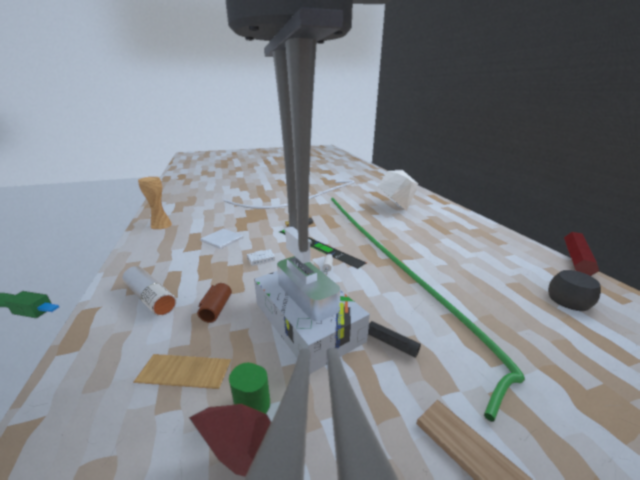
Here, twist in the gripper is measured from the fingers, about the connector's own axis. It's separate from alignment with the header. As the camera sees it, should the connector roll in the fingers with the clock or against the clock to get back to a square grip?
with the clock
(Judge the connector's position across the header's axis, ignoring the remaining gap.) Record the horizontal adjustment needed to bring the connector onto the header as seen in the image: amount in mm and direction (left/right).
2 mm right
